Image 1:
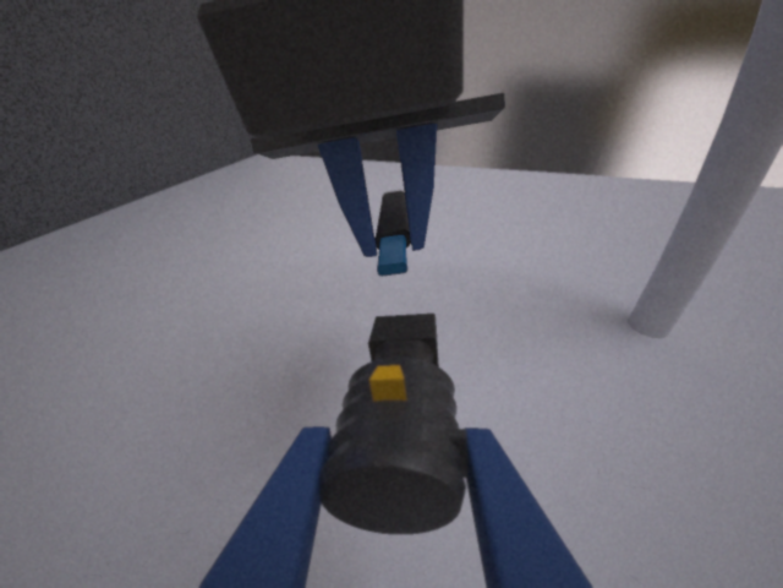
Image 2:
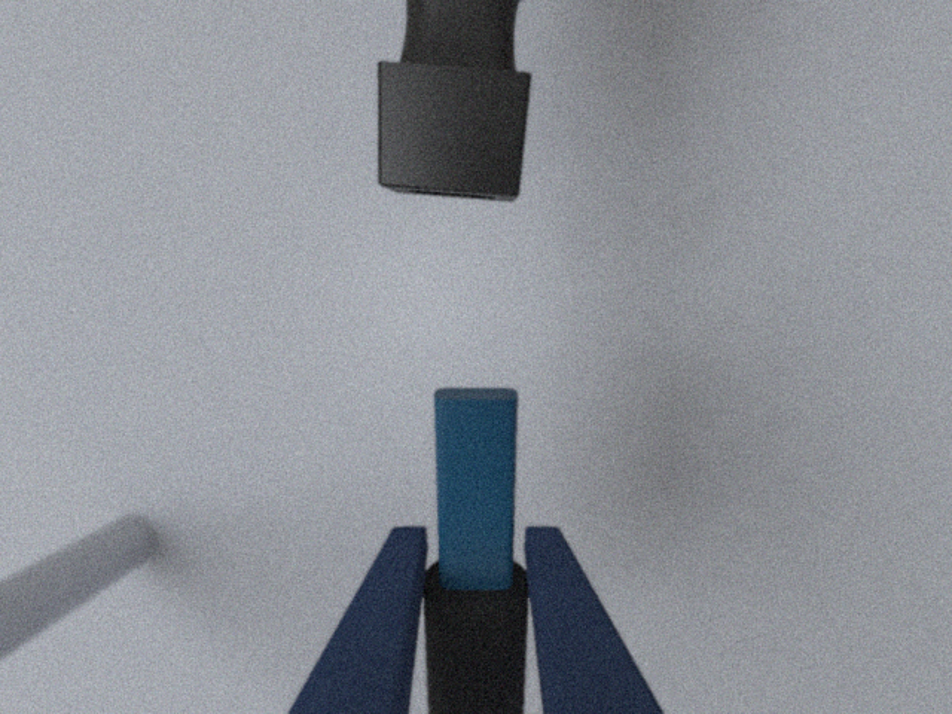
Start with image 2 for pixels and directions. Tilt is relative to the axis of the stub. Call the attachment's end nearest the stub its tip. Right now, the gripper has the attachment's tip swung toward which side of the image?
Left

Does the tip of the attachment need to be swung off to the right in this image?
Yes.

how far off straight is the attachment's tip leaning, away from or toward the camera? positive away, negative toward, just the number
+4°

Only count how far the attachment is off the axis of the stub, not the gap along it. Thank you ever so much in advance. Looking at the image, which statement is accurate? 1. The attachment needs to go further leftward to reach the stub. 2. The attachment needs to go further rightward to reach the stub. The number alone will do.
2

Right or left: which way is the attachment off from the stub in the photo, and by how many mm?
Left, 3 mm

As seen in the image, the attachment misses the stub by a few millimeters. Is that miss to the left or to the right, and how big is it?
To the left, 3 mm

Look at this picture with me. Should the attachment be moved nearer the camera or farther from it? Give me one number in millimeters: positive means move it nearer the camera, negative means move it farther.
+10 mm
